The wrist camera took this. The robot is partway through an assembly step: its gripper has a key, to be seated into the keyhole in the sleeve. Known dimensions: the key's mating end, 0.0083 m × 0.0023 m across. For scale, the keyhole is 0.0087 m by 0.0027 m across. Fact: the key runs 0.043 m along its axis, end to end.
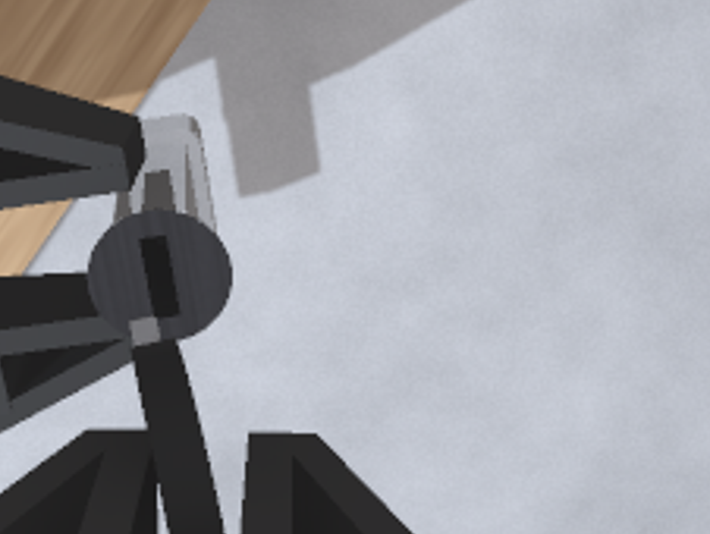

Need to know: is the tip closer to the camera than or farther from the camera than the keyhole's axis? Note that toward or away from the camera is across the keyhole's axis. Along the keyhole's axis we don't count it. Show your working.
Tip at (143, 330), keyhole at (160, 277)
Gap along the axis ≈ 10.7 mm
Pushed straight in, it lands at (147, 283)
Its miss has a component of 6.4 px farther from the camera
Scale that way ≈ 9.34 px/mm
Offset = 6.4 / 9.34 = 0.7 mm
Final answer: farther

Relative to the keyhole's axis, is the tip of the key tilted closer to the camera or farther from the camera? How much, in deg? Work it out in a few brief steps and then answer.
Tip at (143, 330)
30 mm back along its center line: (186, 504)
If it were straight, that would be at (129, 518)
The difference has a component of 14.6 px closer to the camera
At about 12.32 px/mm, that's 14.6 / 12.32 = 1.2 mm
Its back end leans asin(1.2 / 30) = 2° that way, so its tip points farther from the camera
Final answer: farther, 2 degrees

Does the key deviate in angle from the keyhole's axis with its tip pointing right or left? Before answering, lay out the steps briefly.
Tip at (143, 330)
30 mm back along its center line: (186, 504)
If it were straight, that would be at (129, 518)
The difference has a component of 56.1 px right
At about 14.37 px/mm, that's 56.1 / 14.37 = 3.9 mm
Its back end leans asin(3.9 / 30) = 7° that way, so its tip points left
Final answer: left

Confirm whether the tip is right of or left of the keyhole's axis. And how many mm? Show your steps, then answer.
Tip at (143, 330), keyhole at (160, 277)
Gap along the axis ≈ 10.7 mm
Pushed straight in, it lands at (147, 283)
Its miss has a component of 12.4 px left
Scale that way ≈ 10.19 px/mm
Offset = 12.4 / 10.19 = 1.2 mm
Final answer: left, 1.2 mm
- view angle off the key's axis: 25 degrees
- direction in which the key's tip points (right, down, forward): [-0.16, -0.32, 0.94]
